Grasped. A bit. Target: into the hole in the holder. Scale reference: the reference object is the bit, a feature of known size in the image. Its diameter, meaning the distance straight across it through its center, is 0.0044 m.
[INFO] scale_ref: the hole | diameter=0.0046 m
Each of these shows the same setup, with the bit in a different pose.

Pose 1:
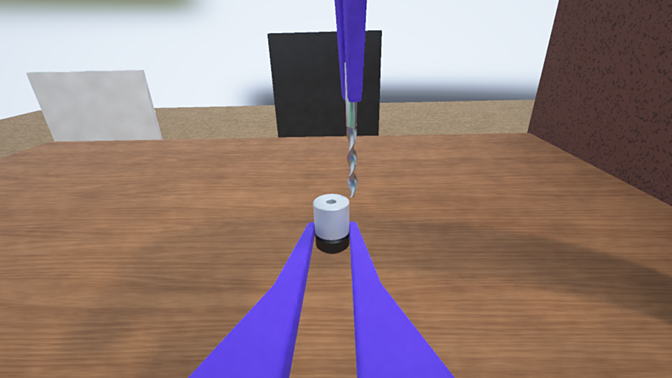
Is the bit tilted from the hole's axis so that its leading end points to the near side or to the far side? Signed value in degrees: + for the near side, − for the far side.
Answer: 2.1
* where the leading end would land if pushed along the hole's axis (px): (352, 198)

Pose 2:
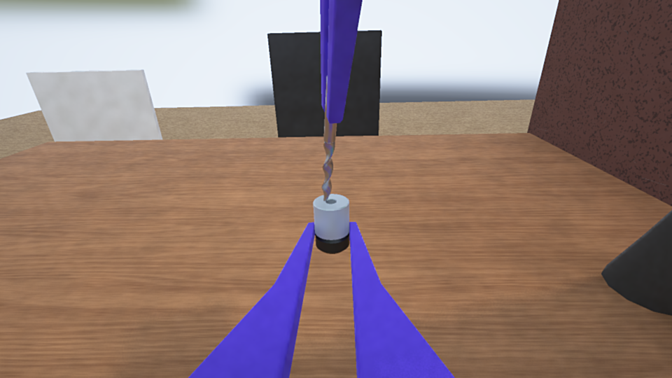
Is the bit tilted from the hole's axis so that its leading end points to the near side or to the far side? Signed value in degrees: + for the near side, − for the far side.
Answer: -20.0
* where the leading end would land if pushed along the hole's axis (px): (326, 201)

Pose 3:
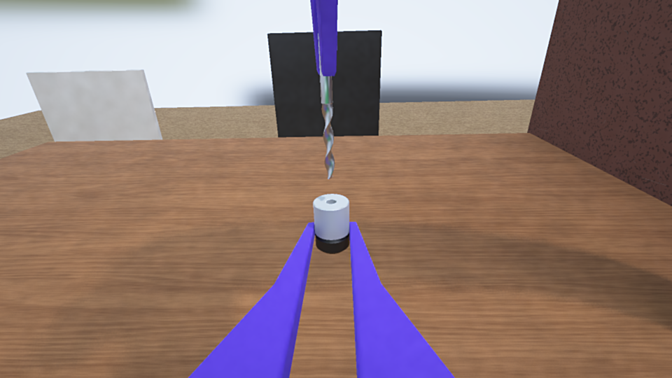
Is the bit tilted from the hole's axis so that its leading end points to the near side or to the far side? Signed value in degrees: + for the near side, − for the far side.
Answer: 0.0
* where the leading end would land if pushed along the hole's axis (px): (331, 201)

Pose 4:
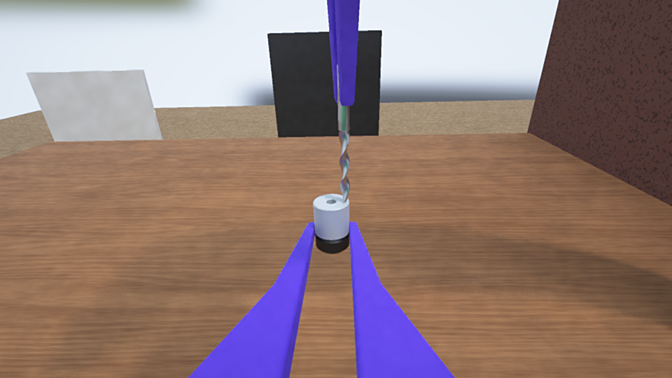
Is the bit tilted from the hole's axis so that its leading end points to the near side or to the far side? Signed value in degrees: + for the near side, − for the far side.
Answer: 0.0
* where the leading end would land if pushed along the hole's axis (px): (345, 201)

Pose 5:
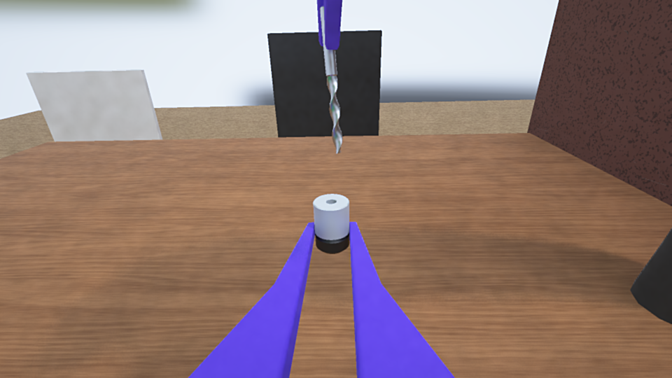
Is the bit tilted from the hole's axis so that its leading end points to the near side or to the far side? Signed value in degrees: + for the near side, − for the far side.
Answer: 10.2
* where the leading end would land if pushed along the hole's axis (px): (339, 198)

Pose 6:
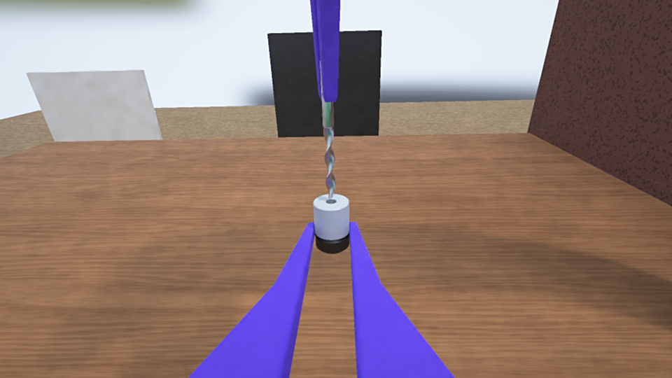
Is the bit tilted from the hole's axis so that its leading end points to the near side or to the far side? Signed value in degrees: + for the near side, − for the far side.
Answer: 0.1
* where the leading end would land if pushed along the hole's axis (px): (331, 201)

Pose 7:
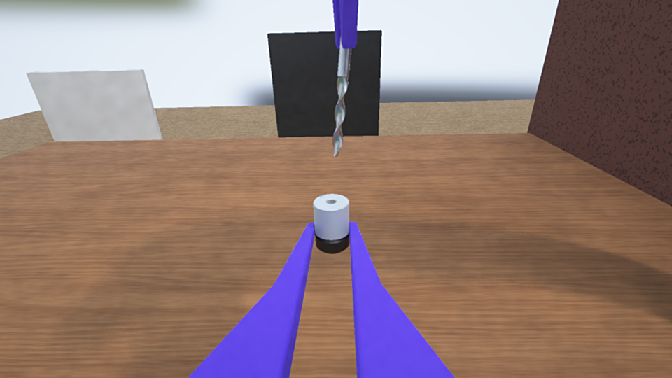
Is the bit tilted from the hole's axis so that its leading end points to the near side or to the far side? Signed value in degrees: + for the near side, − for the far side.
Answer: 6.7
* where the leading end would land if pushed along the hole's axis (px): (337, 200)

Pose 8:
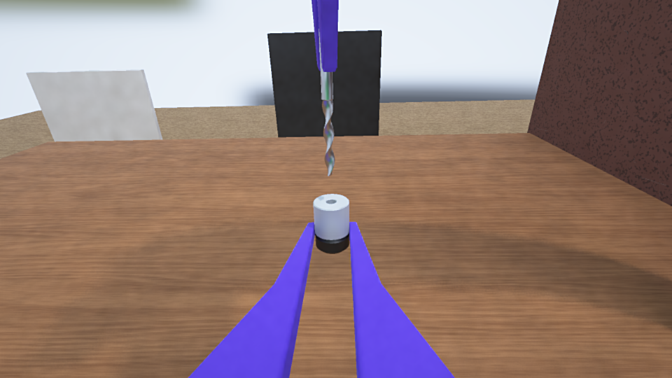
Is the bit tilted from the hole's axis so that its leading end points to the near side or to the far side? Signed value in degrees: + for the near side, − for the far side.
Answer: 0.0
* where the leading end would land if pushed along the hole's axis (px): (331, 201)
